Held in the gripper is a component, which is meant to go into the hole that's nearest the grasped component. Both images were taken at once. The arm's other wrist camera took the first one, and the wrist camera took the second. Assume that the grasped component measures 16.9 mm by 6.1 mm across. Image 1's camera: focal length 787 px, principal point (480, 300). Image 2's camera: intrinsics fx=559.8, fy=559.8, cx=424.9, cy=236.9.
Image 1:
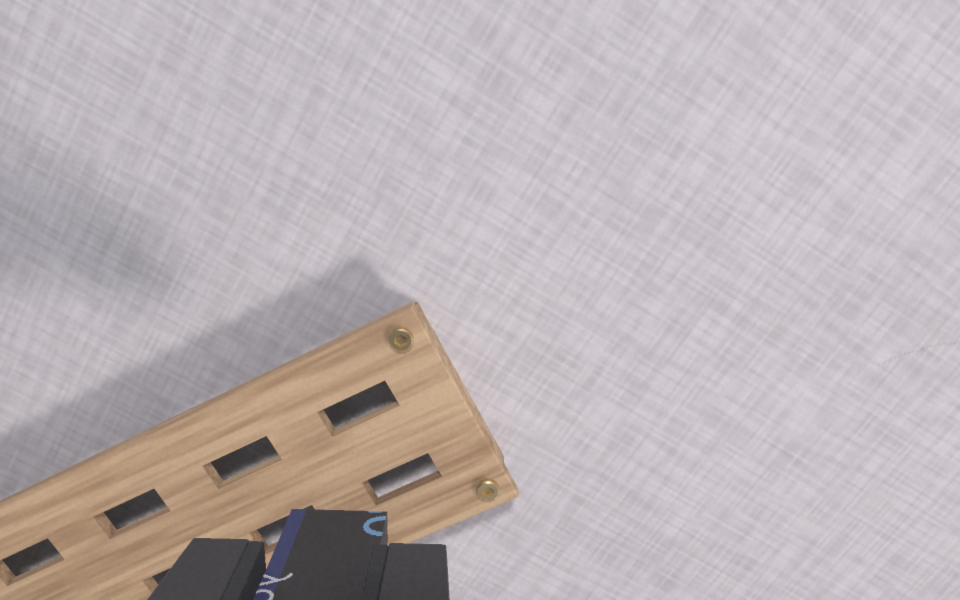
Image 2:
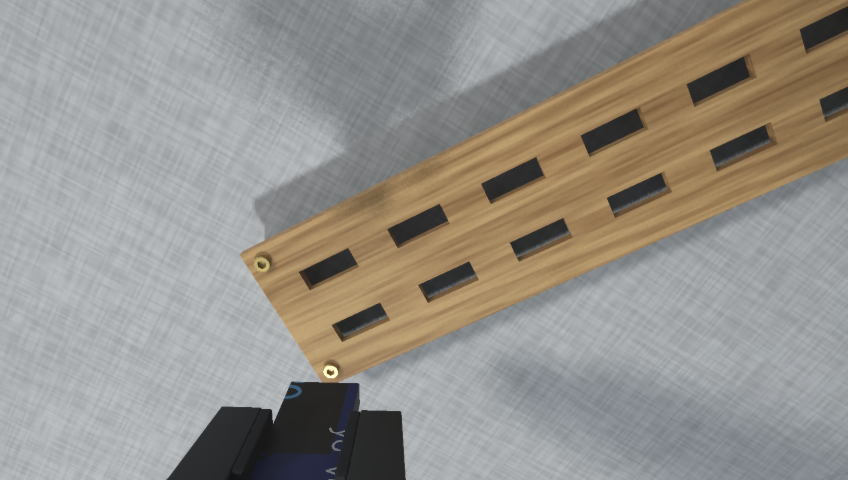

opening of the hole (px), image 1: (358, 408)
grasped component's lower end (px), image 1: (340, 524)
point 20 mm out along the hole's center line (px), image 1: (342, 453)
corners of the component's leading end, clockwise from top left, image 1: (292, 508), (387, 510), (388, 540), (293, 537)
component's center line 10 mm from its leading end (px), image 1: (329, 559)
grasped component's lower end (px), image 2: (325, 392)
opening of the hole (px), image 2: (360, 322)
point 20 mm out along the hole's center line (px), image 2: (352, 354)
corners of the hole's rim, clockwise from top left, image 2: (331, 324), (379, 302), (390, 320), (342, 342)
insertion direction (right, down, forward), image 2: [0.02, -0.32, 0.95]
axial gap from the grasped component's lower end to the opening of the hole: 41.7 mm
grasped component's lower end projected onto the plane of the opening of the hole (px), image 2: (349, 316)
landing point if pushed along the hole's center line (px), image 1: (373, 416)
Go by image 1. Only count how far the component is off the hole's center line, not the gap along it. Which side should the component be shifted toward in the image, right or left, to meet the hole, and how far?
Left, 3.9 mm
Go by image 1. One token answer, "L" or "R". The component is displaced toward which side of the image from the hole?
R
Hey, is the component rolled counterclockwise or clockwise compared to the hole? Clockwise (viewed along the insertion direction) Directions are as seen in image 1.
clockwise
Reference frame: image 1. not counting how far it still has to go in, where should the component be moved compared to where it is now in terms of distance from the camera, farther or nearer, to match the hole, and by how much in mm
nearer, 0.7 mm
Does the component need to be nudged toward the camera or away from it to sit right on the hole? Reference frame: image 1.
Toward it
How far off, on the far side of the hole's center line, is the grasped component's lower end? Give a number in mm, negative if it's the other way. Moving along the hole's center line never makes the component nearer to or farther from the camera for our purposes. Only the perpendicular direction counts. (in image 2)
-0.9
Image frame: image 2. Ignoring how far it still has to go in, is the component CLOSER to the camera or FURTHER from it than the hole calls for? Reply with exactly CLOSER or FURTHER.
CLOSER
